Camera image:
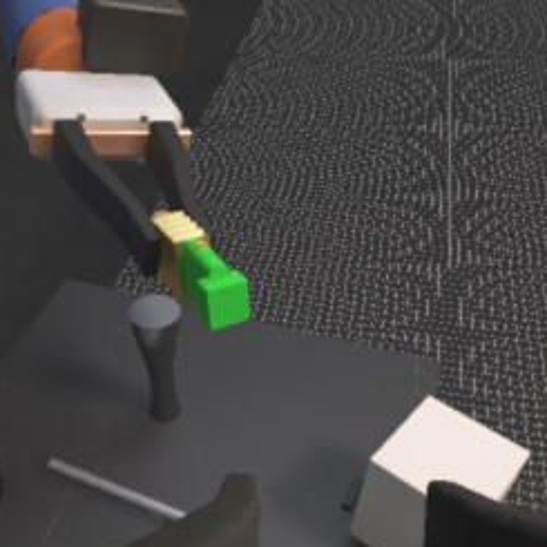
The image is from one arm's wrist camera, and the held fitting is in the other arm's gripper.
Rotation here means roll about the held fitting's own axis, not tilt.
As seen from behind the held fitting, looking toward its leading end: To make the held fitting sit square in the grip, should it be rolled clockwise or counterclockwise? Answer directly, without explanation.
counterclockwise

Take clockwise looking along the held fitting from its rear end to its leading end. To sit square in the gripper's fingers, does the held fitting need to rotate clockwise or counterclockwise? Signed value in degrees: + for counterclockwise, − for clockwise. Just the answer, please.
11

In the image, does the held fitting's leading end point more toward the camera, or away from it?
toward
